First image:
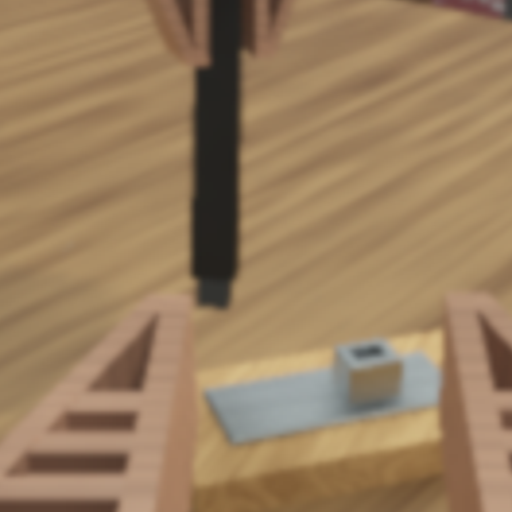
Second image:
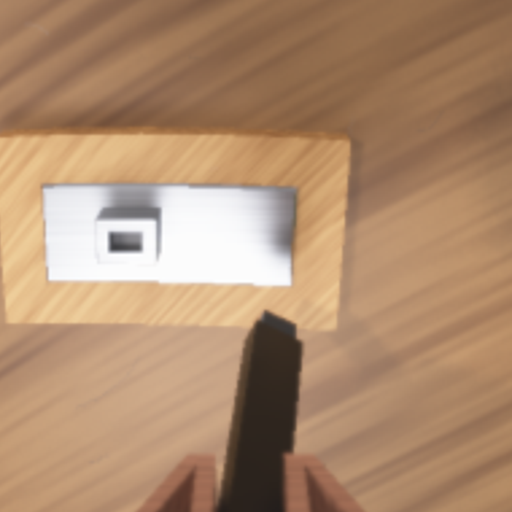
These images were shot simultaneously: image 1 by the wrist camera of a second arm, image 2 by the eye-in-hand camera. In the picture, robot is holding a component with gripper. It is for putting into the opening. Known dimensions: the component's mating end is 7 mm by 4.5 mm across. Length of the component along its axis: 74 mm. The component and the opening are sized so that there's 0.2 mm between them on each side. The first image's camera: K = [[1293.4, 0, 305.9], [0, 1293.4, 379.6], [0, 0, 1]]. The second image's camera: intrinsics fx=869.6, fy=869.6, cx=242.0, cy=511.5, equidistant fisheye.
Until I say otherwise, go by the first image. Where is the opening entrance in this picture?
(368, 352)

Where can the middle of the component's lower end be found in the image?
(214, 305)

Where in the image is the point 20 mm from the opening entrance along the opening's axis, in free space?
(371, 268)

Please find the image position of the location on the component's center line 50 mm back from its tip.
(218, 68)

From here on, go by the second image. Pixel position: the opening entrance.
(125, 242)

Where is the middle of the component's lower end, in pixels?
(276, 325)

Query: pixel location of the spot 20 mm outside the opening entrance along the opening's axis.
(110, 273)

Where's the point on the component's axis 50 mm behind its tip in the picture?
(256, 479)

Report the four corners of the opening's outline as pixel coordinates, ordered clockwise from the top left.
(107, 230), (144, 230), (144, 253), (107, 253)

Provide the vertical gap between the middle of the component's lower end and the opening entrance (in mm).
10 mm

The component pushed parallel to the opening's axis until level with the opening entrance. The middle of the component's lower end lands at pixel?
(275, 307)

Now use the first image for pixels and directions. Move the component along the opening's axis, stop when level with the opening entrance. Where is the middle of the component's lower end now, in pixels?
(215, 345)

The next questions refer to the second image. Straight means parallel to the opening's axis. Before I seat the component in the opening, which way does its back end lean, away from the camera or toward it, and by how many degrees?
Away from the camera, by 5.6 degrees.

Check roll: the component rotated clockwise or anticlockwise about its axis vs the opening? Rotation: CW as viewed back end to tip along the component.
clockwise

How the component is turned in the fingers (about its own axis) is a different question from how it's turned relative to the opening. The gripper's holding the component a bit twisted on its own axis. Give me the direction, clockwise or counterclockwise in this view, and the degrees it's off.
Clockwise, 26.3°

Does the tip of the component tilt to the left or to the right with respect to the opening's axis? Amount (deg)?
right, 2.9°

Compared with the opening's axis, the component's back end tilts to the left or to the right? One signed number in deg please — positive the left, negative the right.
+2.9

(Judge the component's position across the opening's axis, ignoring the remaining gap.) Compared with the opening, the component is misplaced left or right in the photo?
Right

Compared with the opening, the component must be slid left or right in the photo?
Left

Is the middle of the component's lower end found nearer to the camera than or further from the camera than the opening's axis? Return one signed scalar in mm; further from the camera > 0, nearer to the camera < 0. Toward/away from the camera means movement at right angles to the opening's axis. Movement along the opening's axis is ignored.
+8
